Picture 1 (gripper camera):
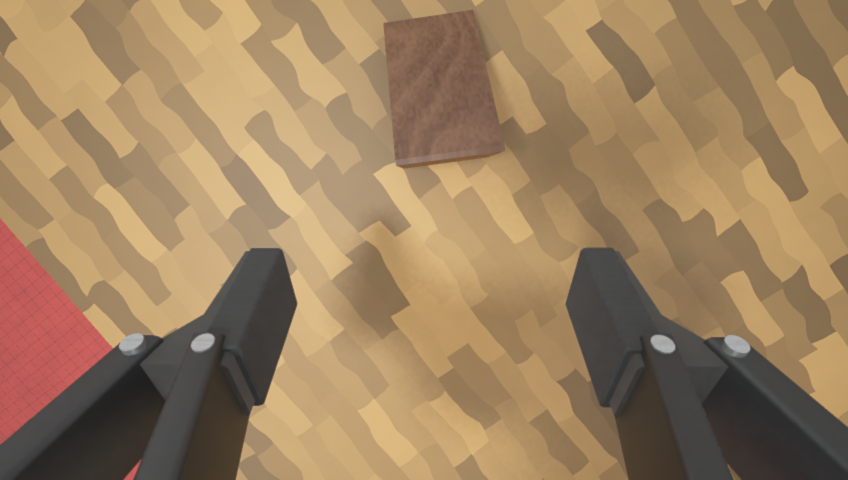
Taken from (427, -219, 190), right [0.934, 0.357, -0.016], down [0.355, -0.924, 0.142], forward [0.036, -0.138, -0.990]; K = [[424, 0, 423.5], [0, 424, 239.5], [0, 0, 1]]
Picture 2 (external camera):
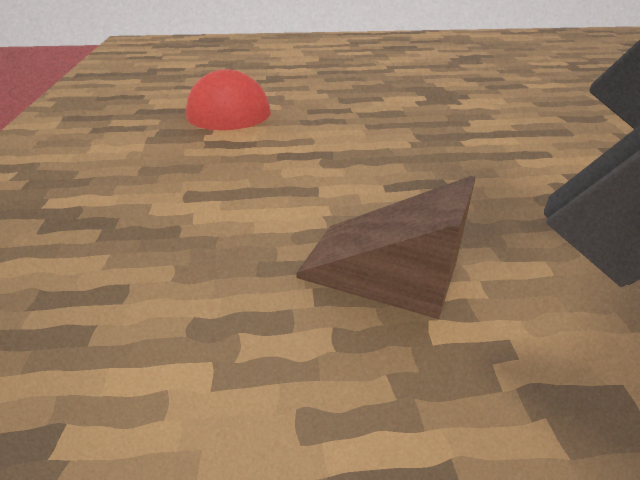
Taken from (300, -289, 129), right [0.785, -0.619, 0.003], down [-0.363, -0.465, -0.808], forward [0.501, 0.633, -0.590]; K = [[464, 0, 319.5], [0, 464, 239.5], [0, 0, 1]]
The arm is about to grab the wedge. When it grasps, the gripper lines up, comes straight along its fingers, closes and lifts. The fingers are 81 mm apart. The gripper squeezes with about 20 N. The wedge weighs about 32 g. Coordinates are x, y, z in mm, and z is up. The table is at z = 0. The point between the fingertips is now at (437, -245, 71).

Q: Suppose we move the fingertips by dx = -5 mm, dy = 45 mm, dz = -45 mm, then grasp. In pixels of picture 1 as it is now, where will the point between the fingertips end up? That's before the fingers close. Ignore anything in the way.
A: (460, 137)

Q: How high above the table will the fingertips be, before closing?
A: 26 mm

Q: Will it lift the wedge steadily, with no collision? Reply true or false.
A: true

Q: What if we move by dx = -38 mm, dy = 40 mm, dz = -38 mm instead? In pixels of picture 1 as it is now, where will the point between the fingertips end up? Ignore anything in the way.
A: (371, 114)

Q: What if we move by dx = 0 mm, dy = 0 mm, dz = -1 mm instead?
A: (430, 276)

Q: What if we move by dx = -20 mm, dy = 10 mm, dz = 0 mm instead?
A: (377, 220)

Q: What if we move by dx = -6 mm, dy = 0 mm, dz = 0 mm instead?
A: (410, 269)

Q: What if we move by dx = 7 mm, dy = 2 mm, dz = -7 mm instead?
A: (456, 275)

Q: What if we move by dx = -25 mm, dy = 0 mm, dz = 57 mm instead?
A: (282, 306)

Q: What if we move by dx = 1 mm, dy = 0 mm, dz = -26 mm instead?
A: (433, 261)

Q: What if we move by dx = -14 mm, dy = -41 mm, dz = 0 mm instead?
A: (338, 386)
